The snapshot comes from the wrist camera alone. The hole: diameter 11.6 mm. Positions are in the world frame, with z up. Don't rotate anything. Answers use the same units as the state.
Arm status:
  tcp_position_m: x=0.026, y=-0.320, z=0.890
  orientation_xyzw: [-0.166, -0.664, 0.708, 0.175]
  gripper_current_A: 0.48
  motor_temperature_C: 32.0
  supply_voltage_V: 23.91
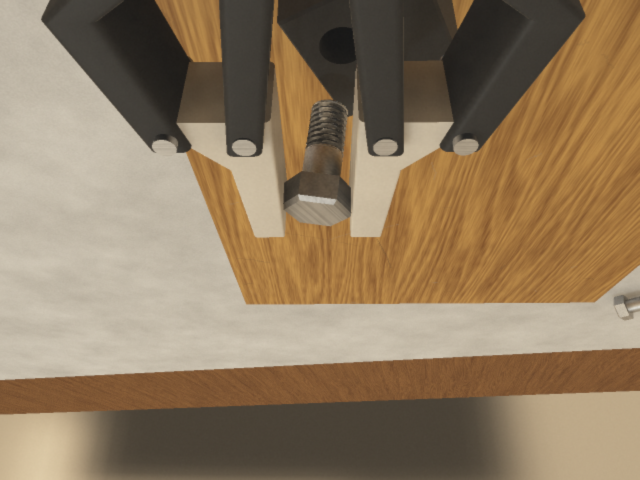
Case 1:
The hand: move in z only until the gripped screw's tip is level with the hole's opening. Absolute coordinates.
x=0.026, y=-0.320, z=0.881
